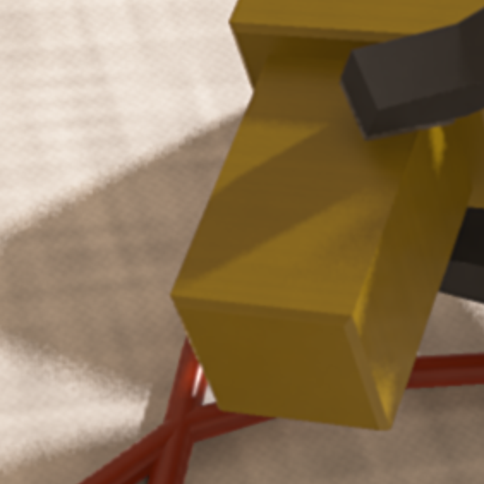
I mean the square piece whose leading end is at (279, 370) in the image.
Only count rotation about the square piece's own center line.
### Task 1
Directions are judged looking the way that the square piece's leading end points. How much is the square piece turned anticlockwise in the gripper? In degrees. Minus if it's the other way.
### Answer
-27

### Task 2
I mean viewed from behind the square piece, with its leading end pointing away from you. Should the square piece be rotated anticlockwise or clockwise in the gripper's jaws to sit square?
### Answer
Anticlockwise

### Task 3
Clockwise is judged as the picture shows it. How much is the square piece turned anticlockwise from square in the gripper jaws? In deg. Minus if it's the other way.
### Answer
27

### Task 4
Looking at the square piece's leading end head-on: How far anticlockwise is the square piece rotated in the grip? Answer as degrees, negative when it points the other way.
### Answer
27
